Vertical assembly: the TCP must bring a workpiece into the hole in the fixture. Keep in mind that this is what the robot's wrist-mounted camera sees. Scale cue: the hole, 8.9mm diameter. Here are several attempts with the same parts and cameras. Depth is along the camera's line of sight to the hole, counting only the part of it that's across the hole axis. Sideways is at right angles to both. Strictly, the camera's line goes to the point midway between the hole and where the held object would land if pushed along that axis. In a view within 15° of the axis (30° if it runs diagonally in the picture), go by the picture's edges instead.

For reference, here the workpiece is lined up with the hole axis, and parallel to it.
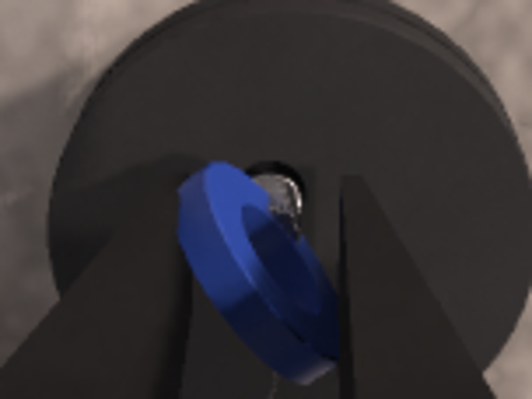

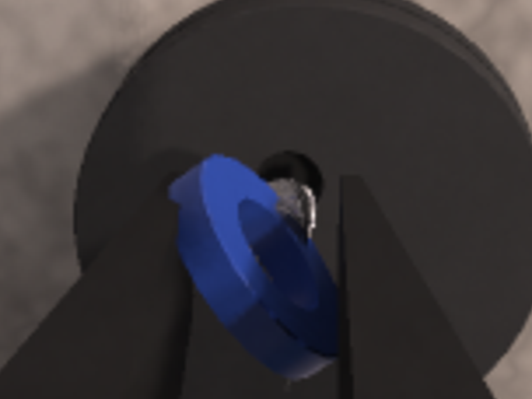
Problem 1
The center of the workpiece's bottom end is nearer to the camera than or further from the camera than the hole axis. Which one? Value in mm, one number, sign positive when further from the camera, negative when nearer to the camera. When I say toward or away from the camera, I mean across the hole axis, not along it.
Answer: 0
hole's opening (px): [288, 183]

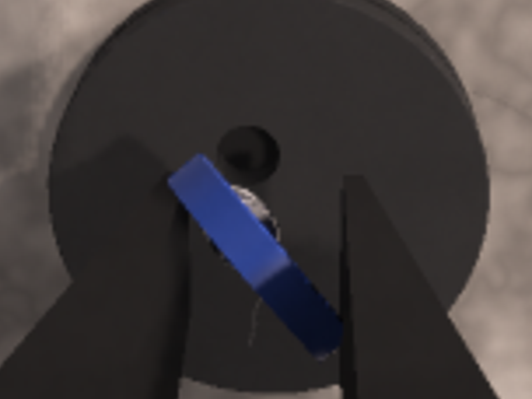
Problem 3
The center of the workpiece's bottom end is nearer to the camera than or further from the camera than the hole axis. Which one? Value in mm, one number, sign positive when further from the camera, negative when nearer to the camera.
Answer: -1
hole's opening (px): [248, 155]

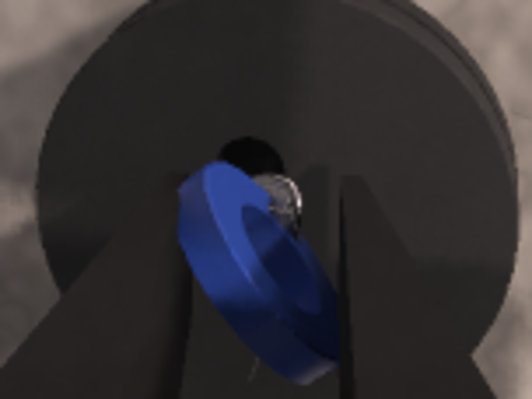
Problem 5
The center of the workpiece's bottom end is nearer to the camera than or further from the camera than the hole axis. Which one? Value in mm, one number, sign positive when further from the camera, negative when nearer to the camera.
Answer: 1
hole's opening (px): [249, 170]

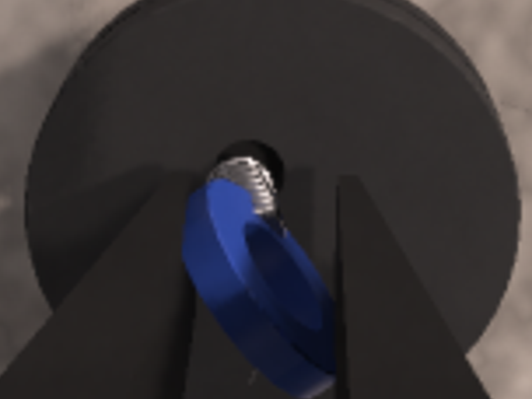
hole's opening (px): [249, 173]
